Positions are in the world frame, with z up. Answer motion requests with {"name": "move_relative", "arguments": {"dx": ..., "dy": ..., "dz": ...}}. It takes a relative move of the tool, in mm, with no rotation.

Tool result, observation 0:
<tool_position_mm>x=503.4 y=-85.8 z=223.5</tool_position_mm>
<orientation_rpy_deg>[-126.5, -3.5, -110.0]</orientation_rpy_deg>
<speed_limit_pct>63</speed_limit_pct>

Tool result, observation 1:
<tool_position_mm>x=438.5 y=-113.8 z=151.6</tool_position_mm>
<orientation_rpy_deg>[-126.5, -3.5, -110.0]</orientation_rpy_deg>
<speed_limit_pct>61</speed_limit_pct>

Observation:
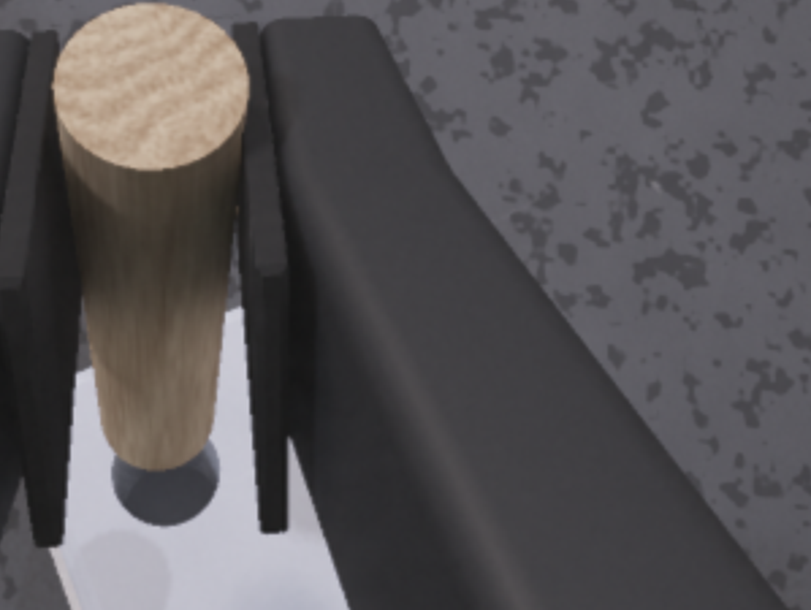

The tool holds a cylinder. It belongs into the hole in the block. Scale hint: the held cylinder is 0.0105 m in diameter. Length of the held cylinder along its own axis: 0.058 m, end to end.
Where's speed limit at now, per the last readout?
61%
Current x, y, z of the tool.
x=438.5 y=-113.8 z=151.6
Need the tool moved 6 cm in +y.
{"name": "move_relative", "arguments": {"dx": 0.0, "dy": 60.0, "dz": 0.0}}
